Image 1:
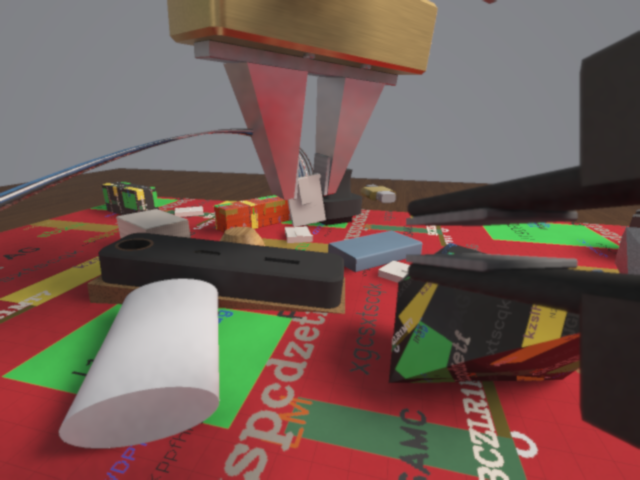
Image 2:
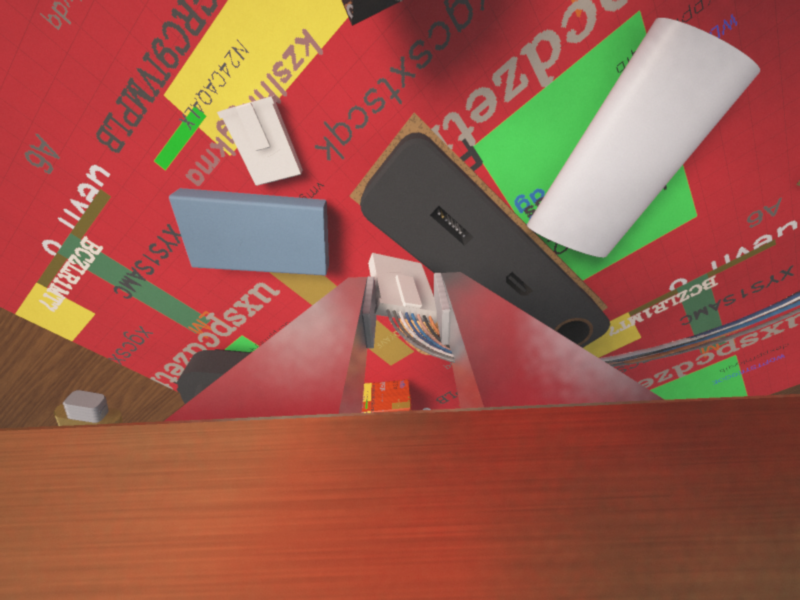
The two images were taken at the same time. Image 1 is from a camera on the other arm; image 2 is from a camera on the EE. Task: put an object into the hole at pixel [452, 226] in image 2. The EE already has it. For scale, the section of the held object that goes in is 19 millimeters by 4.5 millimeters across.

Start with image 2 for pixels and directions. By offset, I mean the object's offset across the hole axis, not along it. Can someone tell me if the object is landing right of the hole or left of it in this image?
It's landing left of it.

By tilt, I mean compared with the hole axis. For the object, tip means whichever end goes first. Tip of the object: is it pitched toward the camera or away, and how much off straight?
Toward, 9°

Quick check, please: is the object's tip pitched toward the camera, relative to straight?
Yes

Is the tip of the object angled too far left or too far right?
Too far left

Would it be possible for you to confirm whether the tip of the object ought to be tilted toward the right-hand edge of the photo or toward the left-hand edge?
It ought to be tilted toward the right-hand edge.

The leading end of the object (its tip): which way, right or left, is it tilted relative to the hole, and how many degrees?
Left, 10°

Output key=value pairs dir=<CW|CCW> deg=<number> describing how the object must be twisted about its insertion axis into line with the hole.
dir=CW deg=21

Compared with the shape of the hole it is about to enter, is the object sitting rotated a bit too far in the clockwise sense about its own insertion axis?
No

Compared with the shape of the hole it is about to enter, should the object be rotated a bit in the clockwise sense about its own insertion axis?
Yes

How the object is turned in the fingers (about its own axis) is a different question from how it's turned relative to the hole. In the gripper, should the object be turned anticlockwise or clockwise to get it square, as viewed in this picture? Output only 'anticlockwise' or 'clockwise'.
anticlockwise

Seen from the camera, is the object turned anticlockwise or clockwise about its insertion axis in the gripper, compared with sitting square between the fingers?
Clockwise

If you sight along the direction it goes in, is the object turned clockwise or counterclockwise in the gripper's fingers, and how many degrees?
Clockwise, 23 degrees

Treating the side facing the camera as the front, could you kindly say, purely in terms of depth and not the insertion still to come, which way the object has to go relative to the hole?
Toward the front

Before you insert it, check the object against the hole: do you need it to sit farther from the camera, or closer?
Closer

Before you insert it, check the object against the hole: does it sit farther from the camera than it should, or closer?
Farther
